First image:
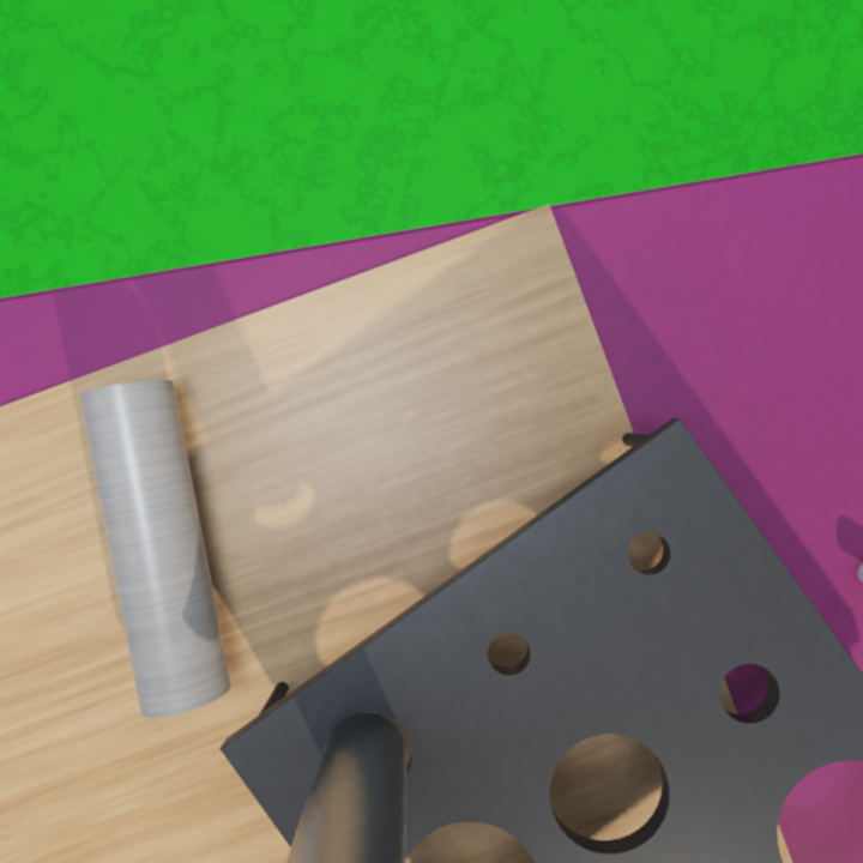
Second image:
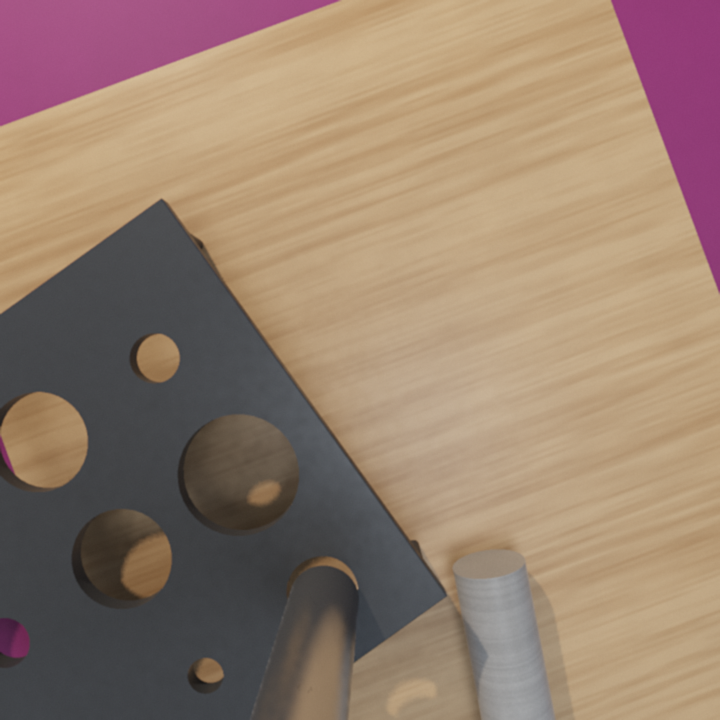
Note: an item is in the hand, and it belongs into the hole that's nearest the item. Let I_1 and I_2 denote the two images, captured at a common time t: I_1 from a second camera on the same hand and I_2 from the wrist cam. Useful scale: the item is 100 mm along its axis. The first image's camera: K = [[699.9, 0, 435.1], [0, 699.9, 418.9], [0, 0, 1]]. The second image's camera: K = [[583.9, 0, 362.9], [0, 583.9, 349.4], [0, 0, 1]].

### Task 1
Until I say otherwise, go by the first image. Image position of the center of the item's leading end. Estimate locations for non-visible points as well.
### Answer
[365, 753]
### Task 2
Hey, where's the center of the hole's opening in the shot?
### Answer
[369, 754]
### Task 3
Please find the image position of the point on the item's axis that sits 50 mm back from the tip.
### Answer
[351, 837]
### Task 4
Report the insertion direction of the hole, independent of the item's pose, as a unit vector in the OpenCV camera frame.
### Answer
[0.00, 0.00, 1.00]
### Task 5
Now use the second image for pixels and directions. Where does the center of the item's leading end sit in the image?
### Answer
[324, 596]
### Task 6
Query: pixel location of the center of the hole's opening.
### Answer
[322, 592]
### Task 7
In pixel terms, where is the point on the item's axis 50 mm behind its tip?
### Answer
[305, 695]
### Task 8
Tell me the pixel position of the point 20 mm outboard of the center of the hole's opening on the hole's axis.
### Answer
[317, 618]
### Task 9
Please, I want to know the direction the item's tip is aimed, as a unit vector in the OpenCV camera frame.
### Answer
[0.04, -0.11, 0.99]
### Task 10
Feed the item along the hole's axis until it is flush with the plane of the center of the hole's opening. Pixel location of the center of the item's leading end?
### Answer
[325, 594]
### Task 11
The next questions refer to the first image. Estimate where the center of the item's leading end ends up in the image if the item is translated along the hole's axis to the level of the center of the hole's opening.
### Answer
[365, 751]
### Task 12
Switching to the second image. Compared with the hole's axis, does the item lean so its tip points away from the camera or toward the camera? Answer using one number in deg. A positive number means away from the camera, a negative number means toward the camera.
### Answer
-6
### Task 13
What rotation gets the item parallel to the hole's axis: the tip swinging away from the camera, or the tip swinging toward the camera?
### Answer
away
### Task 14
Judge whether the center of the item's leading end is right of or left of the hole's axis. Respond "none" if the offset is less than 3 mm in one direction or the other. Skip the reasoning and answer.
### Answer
none
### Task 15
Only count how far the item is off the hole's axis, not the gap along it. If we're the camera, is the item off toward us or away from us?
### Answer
away from us
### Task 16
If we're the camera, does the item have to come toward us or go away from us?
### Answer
toward us
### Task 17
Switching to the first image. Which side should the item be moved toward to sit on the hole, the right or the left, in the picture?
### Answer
right
